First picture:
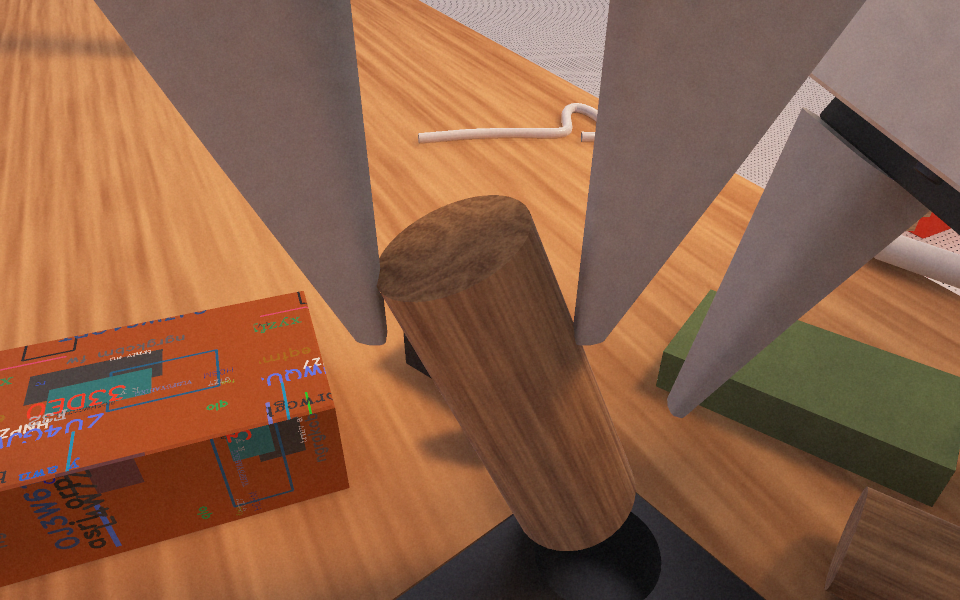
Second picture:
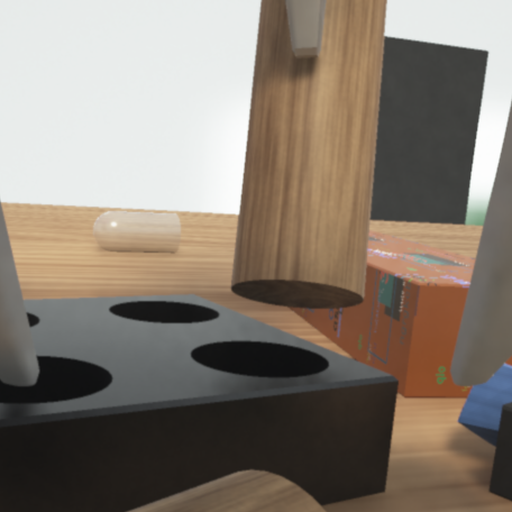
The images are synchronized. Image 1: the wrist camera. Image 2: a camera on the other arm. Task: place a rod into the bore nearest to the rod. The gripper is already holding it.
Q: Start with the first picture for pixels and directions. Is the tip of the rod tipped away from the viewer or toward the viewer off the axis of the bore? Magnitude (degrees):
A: 7° away
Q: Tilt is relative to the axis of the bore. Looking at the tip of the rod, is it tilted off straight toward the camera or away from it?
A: Away
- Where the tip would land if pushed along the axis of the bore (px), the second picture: [291, 354]
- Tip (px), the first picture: [573, 493]
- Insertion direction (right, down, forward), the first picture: [0.00, 0.80, 0.60]
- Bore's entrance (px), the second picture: [259, 357]
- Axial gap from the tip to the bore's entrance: 11.9 mm
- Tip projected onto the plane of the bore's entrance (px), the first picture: [569, 527]
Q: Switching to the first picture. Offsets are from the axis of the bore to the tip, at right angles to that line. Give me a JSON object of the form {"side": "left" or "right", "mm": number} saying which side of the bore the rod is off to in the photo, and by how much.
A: {"side": "left", "mm": 6.5}
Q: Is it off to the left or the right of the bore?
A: left
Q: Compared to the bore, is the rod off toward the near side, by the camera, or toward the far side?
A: Toward the far side, 4.2 mm.
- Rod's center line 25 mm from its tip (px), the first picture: [536, 417]
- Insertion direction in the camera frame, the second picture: [-0.07, 0.97, 0.23]
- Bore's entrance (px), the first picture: [596, 551]
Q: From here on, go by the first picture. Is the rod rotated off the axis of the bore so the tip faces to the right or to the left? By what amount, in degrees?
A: 20° right
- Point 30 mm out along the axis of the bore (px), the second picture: [272, 200]
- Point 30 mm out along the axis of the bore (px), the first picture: [613, 457]
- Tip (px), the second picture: [296, 295]
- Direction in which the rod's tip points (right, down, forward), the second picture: [-0.10, 0.99, -0.14]
